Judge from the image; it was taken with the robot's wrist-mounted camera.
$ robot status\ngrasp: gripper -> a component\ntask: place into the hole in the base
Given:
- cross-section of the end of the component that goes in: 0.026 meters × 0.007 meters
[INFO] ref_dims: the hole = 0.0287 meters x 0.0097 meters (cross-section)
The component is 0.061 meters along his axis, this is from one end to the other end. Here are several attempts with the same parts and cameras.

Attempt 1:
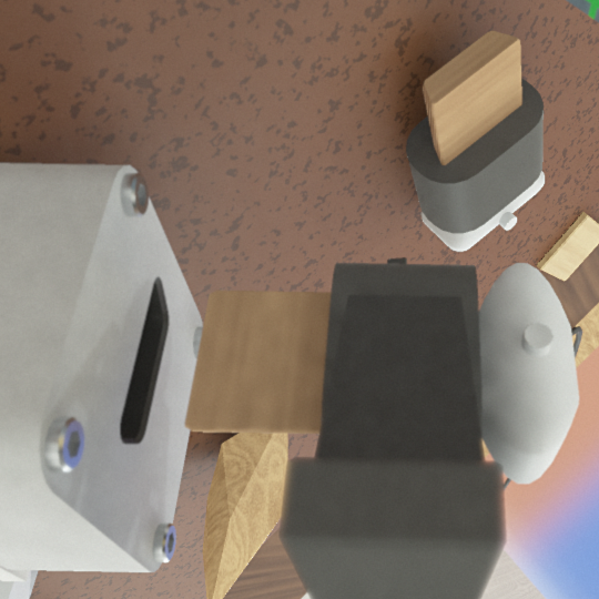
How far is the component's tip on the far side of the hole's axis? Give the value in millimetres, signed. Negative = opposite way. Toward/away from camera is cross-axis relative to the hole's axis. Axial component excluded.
0.0
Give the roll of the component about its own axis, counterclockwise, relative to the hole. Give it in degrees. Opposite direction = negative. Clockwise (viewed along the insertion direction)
0.0
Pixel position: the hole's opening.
(148, 363)
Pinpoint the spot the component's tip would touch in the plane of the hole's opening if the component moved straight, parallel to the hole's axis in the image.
(148, 363)

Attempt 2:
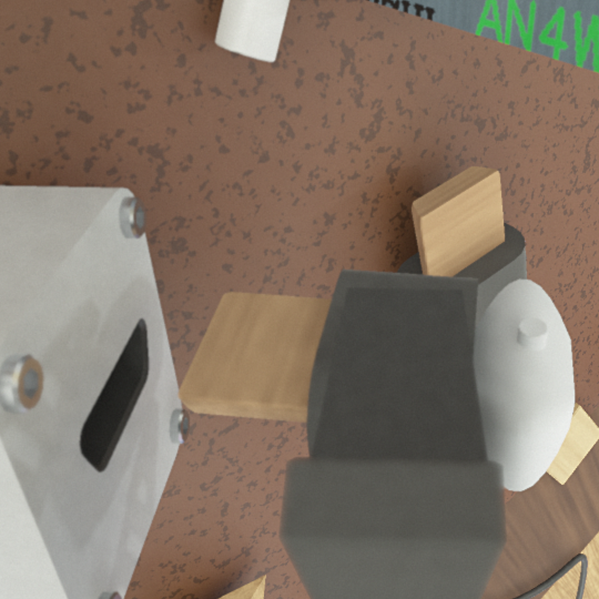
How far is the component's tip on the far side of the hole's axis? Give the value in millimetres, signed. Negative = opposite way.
8.9
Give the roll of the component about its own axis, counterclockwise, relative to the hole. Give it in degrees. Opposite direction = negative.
6.6
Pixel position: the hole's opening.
(120, 395)
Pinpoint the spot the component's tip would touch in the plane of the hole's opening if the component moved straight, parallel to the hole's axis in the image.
(143, 352)

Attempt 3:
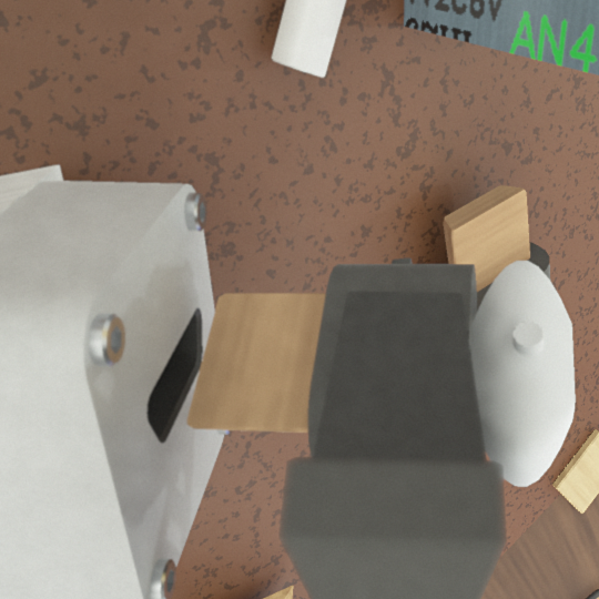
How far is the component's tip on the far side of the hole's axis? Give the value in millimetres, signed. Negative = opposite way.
2.7
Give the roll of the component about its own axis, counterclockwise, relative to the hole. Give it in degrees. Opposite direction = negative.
26.9
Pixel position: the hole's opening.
(179, 375)
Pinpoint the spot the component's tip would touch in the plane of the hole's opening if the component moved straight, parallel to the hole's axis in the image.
(185, 364)

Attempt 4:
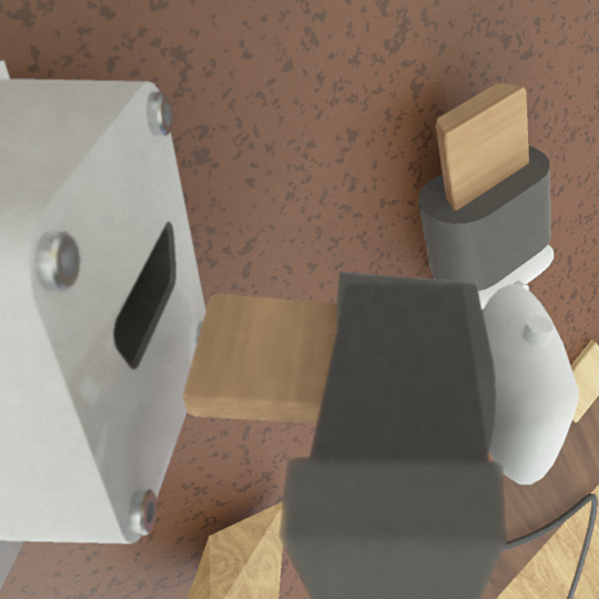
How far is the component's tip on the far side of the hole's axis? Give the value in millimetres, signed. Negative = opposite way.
4.5
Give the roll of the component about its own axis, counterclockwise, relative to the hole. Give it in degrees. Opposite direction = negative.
-1.1
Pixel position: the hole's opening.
(150, 295)
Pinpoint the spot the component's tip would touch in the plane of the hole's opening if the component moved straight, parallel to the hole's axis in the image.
(158, 355)

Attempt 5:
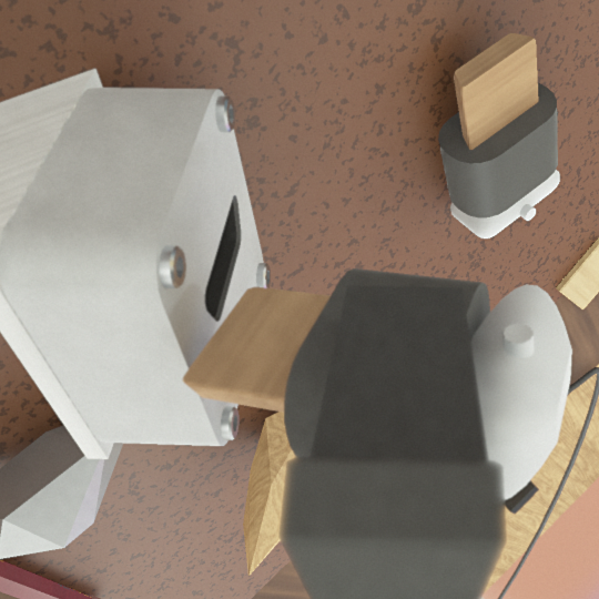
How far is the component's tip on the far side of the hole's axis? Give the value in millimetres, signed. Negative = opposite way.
-13.8
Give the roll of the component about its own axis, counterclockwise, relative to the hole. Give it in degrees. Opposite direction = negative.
-8.2
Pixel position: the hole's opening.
(225, 260)
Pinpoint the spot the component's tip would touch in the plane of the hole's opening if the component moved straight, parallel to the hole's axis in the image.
(202, 342)

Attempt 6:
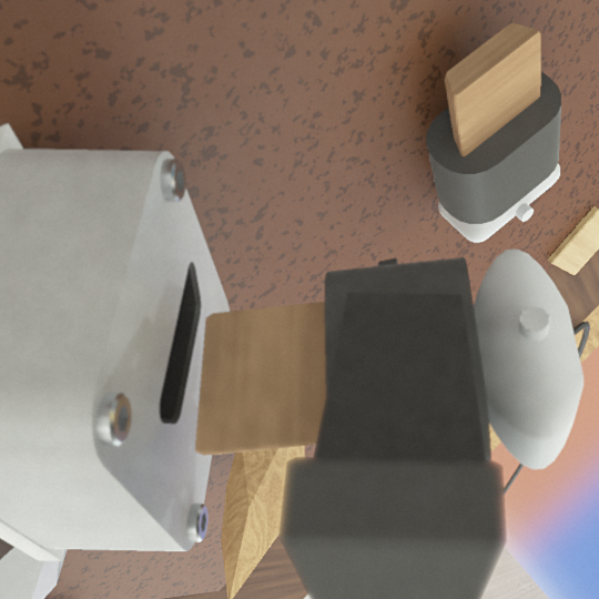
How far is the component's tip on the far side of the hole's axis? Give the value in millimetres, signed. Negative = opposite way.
-1.7
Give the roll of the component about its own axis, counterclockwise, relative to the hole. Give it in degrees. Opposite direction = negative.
0.0
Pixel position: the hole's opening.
(183, 346)
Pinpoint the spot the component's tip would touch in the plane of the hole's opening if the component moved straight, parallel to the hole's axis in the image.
(178, 387)

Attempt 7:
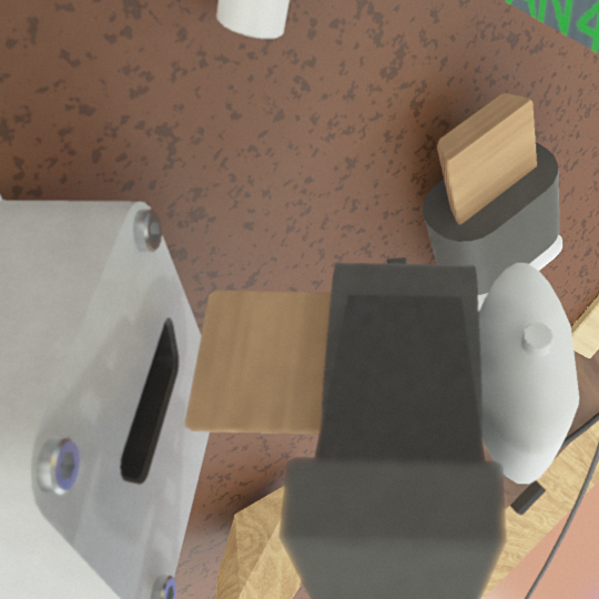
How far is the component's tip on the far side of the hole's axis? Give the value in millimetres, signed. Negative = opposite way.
1.5
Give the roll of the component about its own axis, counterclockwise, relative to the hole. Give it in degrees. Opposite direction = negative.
7.7
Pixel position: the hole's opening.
(154, 403)
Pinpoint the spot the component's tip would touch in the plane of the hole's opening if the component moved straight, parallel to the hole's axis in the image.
(160, 363)

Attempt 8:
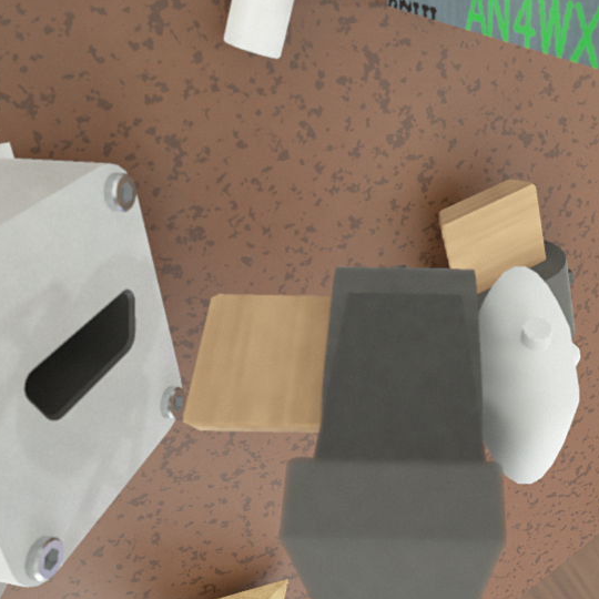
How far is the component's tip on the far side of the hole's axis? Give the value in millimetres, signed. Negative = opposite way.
2.9
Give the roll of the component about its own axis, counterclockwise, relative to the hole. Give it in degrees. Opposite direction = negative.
20.1
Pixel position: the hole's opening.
(89, 355)
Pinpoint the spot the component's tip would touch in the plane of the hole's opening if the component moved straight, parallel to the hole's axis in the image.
(100, 353)
